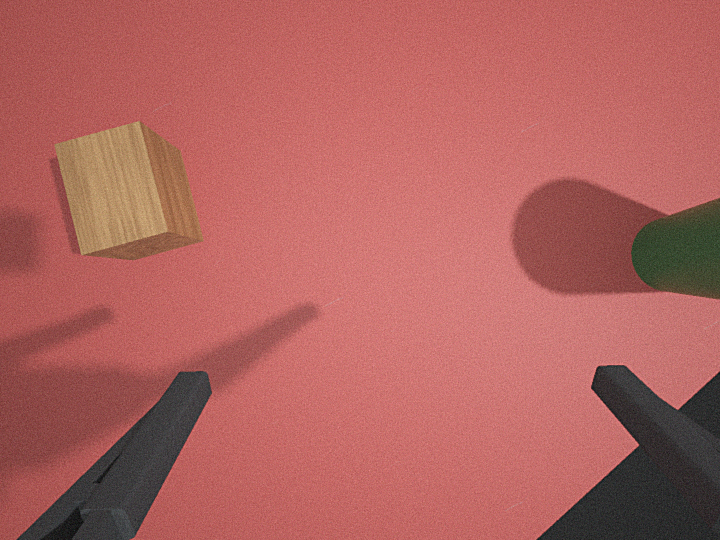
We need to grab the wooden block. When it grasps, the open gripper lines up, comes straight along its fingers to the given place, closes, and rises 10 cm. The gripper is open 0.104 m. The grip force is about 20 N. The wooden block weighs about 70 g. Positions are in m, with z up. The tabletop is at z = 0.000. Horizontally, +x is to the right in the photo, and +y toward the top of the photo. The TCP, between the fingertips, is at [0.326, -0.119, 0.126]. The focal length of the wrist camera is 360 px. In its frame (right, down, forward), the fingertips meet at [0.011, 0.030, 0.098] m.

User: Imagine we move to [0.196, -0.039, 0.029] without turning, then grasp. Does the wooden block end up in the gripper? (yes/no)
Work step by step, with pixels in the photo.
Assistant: Open fingertips: [53, 187] and [240, 184]
Their height above the table: 0.029 m
Way in: clear.
The fingers overlap it by 0.016 m from their tips.
Width at the pads: 0.048 m
Once gripped, the pads press on it about 10° from head-on.
Weight: about 70 g
Center of mass: [136, 197]
The pads can hold that.
Answer: yes

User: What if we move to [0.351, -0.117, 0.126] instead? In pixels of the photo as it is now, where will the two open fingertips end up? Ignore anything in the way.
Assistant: [302, 375] and [685, 370]

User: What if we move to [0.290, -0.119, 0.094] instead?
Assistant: [148, 357] and [434, 353]

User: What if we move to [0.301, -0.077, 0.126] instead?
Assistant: [123, 229] and [498, 222]

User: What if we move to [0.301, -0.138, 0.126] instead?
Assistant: [118, 454] and [501, 449]
